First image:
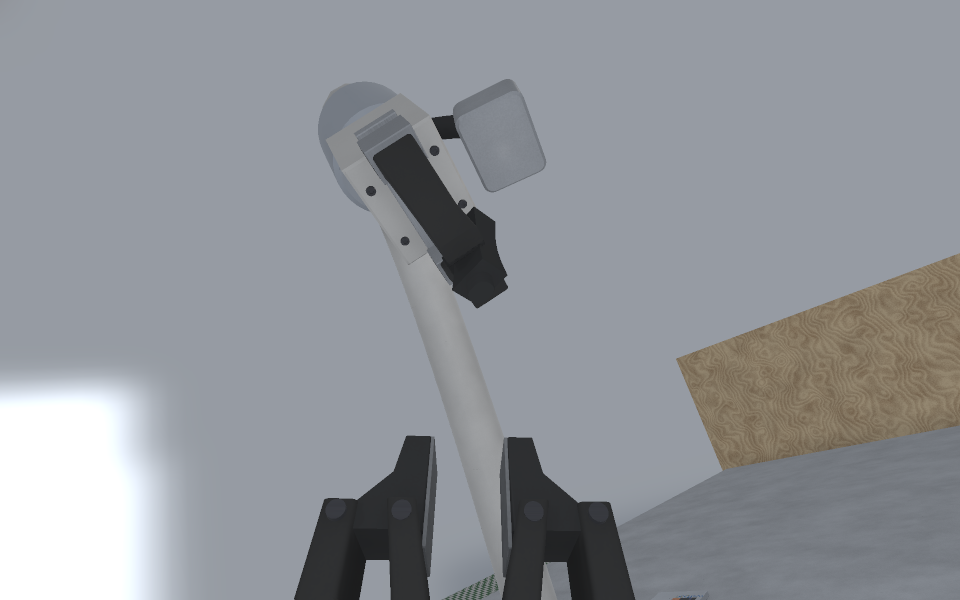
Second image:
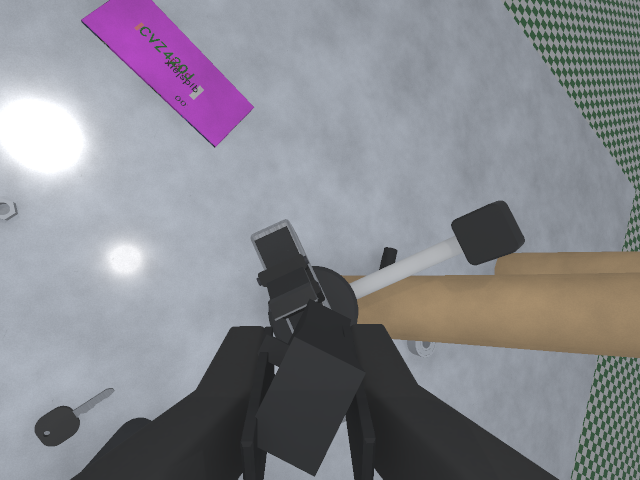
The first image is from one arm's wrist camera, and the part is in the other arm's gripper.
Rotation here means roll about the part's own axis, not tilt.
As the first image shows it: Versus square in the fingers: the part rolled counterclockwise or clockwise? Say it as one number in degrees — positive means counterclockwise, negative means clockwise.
26.7
